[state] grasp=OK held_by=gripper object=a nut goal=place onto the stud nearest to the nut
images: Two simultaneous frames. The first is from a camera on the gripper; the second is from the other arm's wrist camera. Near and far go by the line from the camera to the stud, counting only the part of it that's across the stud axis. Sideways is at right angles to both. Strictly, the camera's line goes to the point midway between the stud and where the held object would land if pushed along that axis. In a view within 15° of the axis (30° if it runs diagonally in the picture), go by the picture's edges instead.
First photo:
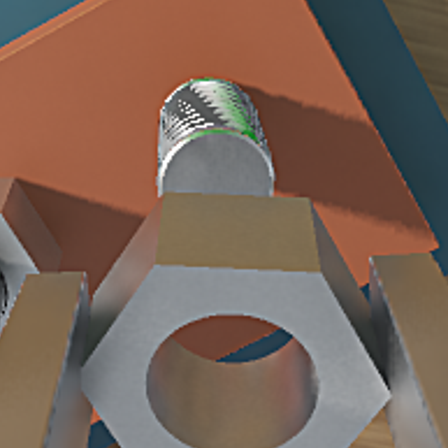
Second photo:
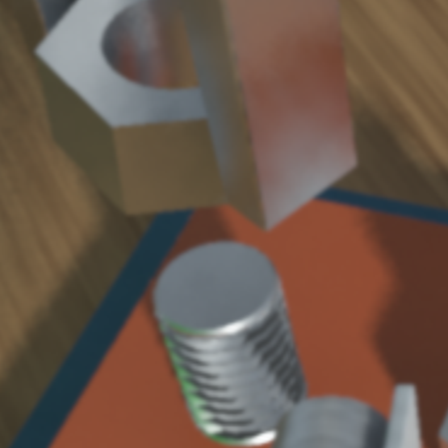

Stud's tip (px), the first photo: (216, 184)
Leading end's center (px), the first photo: (231, 300)
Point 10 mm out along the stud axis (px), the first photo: (220, 210)
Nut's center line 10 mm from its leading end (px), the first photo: (231, 348)
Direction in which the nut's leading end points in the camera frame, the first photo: [0.05, -0.32, 0.95]
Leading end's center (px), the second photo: (188, 129)
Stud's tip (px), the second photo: (215, 285)
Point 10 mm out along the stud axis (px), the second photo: (202, 242)
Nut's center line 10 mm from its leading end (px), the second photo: (182, 78)
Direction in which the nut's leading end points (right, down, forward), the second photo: [-0.11, 0.69, 0.71]
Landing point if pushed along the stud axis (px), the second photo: (229, 274)
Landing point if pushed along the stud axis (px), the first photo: (217, 200)

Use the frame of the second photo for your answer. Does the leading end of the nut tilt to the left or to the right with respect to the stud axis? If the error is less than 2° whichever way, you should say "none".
Left

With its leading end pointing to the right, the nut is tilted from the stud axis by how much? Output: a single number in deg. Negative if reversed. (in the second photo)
-7

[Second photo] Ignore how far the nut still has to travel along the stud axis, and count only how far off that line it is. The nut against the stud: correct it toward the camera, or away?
toward the camera

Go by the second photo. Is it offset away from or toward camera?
Away

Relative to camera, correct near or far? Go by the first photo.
Near

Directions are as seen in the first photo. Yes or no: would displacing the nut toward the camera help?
Yes
